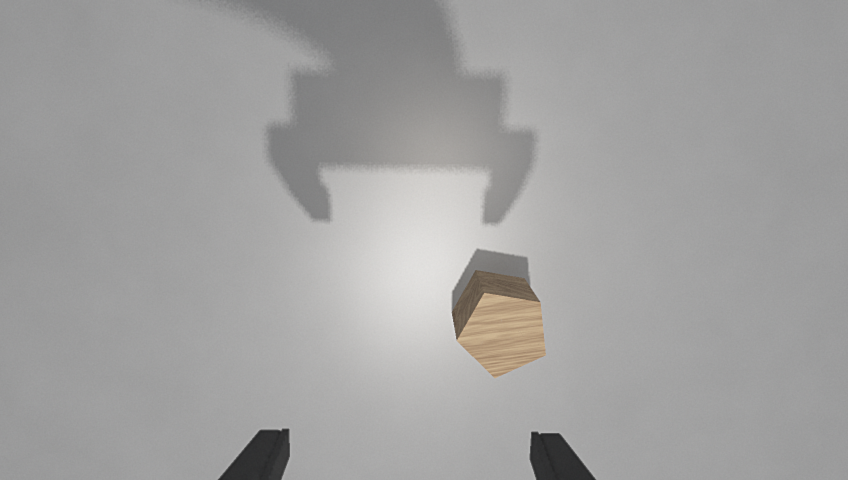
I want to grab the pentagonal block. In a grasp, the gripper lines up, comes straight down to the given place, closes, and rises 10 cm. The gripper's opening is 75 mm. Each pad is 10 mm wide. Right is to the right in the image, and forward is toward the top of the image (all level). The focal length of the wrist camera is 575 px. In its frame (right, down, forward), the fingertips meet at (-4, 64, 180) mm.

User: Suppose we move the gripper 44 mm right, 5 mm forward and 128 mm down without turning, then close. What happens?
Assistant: It's held firmly, and lifts cleanly.

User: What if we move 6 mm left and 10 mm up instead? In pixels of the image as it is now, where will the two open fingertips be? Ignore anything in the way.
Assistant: (261, 461) and (515, 464)

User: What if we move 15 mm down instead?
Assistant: (299, 417) and (521, 420)
